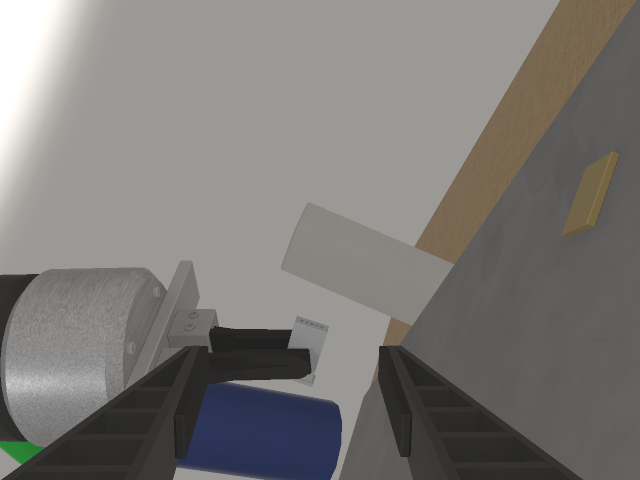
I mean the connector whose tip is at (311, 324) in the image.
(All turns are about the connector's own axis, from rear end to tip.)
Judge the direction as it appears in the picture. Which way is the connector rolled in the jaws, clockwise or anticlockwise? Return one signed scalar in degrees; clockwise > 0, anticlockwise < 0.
8

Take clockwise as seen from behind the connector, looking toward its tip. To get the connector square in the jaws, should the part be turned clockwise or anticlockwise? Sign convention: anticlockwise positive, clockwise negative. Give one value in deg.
-8

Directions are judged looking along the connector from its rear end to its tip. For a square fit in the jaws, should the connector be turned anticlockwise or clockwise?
Clockwise
